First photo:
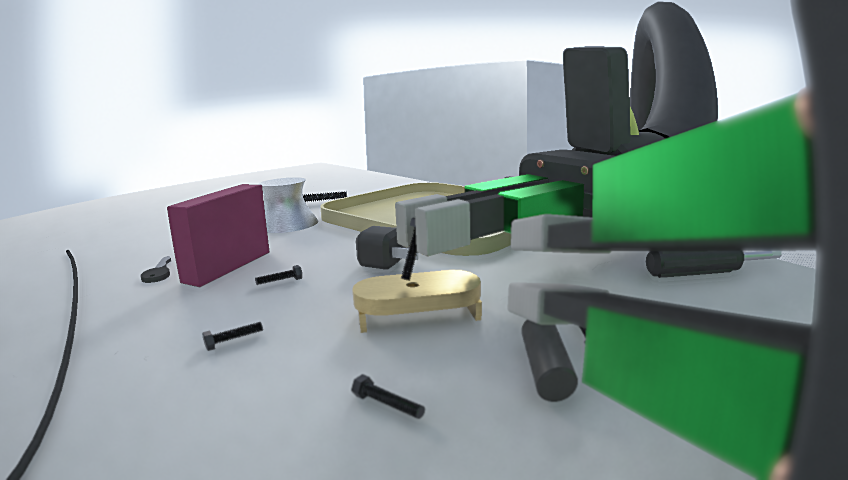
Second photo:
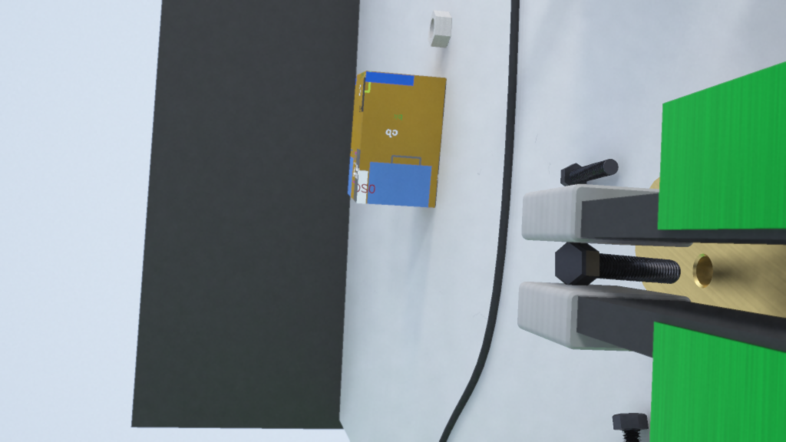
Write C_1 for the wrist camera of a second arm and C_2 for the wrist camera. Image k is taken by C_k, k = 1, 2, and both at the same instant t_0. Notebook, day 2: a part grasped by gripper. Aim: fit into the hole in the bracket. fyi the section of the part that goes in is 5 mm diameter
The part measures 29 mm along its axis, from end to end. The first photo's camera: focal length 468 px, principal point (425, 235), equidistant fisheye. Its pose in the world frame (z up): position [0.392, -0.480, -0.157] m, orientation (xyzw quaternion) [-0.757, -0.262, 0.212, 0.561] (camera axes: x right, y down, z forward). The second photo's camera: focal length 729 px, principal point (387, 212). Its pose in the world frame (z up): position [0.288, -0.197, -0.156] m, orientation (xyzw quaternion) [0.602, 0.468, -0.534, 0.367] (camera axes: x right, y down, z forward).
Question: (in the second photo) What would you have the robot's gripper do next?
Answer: Swing the part's tail end 21 degrees to the far side, pivoting on its tip. Move the part 4.6 mm to the near side. Then guide it straight in.

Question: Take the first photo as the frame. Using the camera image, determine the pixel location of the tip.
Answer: (405, 279)

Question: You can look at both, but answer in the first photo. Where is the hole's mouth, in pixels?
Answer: (413, 284)

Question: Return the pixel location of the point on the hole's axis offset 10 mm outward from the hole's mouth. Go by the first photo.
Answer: (412, 264)

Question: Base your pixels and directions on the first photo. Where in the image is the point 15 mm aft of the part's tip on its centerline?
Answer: (413, 248)

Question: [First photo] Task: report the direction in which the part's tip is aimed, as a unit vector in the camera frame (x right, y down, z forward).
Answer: [-0.25, 0.97, 0.04]

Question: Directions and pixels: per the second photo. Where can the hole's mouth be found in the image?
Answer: (702, 270)

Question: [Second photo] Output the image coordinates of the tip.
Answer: (671, 271)

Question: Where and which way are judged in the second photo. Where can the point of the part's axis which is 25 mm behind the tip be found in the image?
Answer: (582, 264)

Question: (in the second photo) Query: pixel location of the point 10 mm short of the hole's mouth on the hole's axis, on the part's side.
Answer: (655, 268)

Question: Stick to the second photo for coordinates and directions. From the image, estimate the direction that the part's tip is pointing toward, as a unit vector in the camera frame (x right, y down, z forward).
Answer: [0.86, 0.10, 0.51]

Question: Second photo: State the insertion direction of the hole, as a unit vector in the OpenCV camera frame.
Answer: [0.99, 0.06, 0.16]

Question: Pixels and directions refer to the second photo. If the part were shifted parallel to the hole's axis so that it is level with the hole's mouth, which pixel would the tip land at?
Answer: (689, 272)

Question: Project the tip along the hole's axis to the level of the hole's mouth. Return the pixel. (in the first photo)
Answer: (405, 287)

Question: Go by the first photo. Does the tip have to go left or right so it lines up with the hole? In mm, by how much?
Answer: right, 3.5 mm

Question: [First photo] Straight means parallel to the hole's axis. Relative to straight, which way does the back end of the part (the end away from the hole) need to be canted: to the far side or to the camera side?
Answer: Camera side
